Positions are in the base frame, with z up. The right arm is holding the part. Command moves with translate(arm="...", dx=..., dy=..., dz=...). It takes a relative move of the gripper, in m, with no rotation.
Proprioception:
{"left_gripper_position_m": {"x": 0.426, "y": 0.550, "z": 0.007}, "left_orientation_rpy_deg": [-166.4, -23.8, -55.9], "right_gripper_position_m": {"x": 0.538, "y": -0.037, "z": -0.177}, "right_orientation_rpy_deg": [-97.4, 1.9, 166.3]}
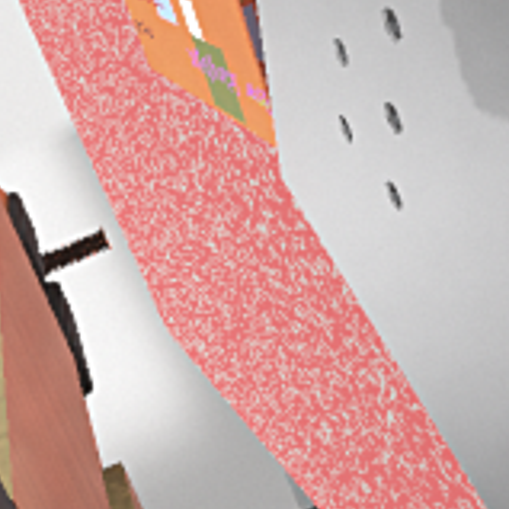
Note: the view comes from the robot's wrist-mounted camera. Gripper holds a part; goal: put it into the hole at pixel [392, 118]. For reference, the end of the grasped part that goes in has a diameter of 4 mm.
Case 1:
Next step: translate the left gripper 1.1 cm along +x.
translate(arm="left", dx=0.011, dy=0.000, dz=0.000)

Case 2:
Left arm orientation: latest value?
[-166.4, -23.8, -55.9]
